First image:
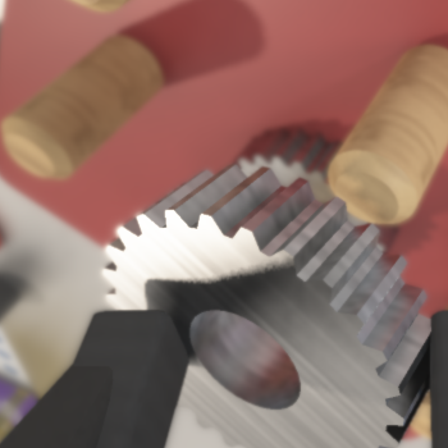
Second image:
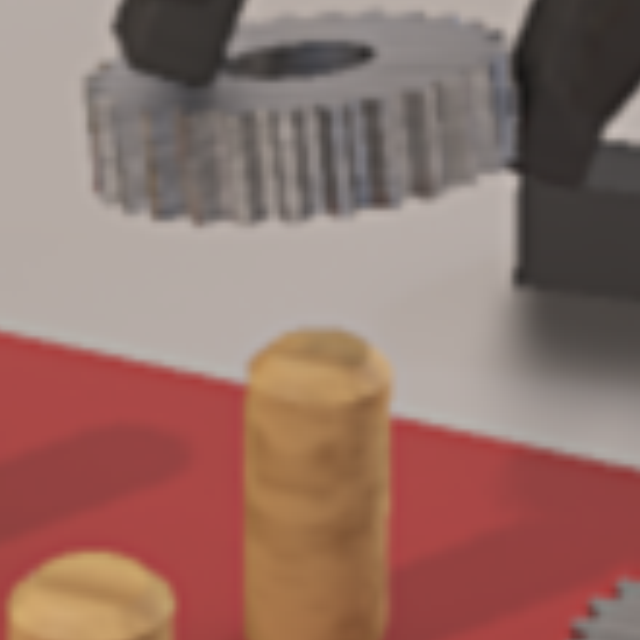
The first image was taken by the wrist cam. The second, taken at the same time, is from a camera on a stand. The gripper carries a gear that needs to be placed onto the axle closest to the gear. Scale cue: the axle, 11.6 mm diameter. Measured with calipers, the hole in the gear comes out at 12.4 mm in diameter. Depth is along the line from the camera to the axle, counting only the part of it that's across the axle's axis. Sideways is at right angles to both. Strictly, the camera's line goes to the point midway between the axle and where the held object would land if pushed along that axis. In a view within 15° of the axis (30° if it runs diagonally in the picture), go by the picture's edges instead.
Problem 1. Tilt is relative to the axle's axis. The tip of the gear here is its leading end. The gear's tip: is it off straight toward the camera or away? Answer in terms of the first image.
Away, by 8°.
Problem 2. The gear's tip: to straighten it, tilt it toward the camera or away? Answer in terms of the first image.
Toward, by 8°.
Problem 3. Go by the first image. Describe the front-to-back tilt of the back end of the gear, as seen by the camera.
Leaning toward the camera
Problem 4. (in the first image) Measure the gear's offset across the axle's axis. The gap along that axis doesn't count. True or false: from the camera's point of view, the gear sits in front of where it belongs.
False
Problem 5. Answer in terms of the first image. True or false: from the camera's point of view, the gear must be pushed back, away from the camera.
False
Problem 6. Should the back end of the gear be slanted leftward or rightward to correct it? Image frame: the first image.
It should be slanted rightward.
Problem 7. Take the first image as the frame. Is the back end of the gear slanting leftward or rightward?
It slants leftward.
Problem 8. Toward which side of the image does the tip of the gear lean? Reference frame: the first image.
Right
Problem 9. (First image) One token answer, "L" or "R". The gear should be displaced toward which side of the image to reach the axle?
R
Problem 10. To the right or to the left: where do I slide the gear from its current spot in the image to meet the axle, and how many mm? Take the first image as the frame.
To the right, 0.9 mm
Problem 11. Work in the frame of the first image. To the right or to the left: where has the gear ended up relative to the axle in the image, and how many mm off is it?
To the left, 0.9 mm
